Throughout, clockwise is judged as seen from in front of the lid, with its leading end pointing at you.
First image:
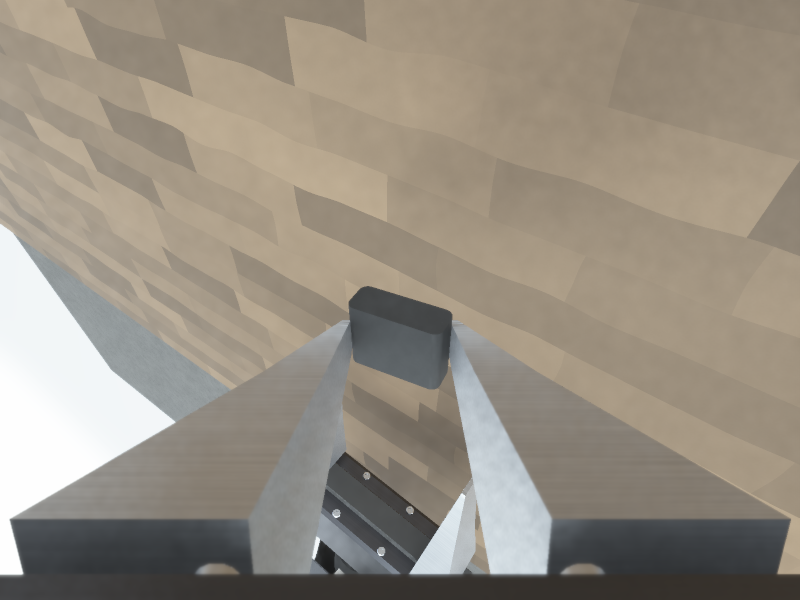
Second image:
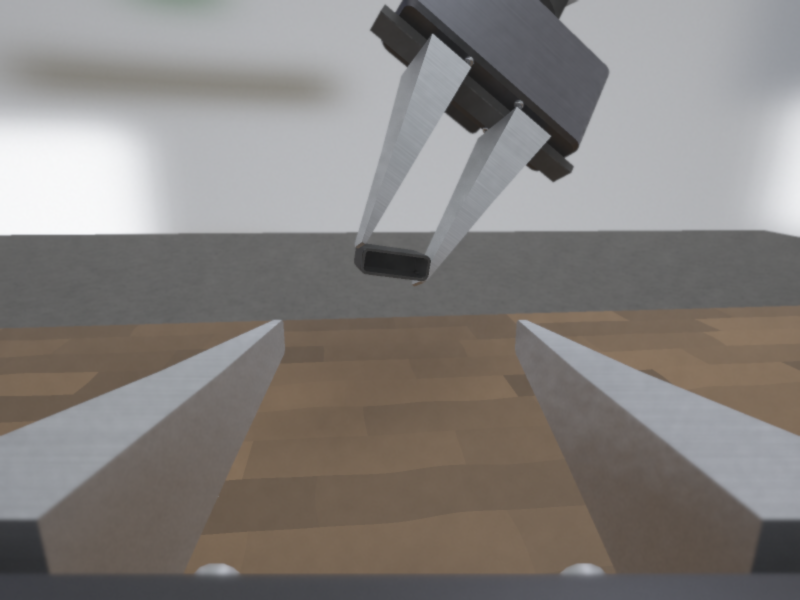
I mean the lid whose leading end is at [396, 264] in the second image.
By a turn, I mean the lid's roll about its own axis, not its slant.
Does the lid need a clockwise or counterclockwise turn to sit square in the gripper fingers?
clockwise
